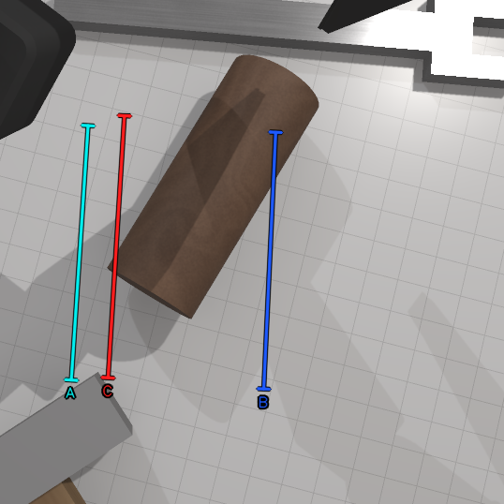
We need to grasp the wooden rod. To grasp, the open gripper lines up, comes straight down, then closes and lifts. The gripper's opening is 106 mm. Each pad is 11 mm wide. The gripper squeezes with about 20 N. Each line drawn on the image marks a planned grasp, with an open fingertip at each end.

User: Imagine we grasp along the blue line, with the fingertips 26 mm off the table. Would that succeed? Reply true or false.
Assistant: false
